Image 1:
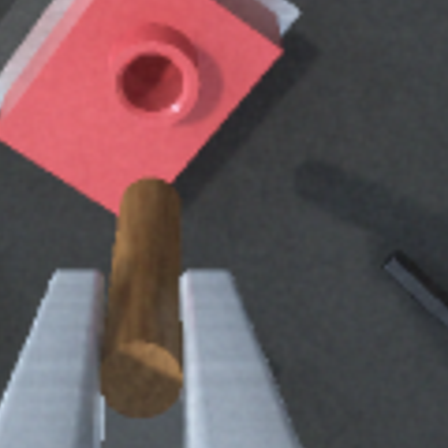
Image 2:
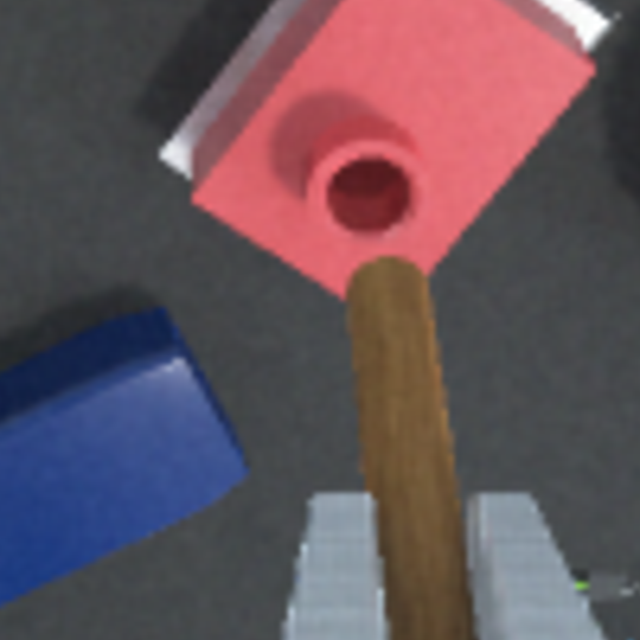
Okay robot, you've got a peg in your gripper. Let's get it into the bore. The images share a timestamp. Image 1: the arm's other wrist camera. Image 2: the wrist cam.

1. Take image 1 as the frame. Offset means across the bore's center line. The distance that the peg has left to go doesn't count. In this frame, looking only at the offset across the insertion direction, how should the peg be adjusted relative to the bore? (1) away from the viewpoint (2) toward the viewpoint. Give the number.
2

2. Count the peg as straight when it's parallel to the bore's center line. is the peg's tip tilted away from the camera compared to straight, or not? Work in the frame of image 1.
yes

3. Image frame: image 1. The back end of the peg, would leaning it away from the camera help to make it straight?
Yes

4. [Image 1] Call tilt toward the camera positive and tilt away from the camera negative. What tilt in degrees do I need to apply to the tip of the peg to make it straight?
+11.4°
